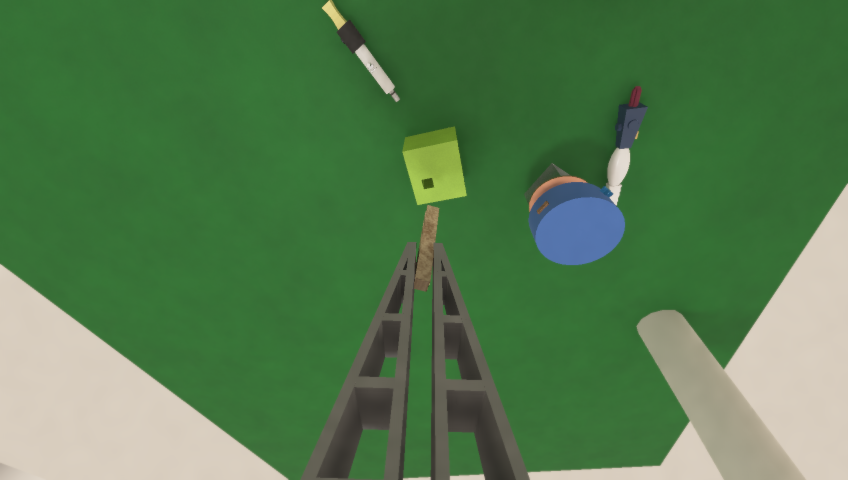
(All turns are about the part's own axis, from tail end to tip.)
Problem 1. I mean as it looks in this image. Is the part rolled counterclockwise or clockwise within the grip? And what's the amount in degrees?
13 deg clockwise
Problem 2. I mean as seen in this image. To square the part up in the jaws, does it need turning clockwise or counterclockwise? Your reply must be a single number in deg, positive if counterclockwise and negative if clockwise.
+13
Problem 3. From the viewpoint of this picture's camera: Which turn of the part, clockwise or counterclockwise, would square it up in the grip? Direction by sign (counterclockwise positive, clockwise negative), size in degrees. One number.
+13
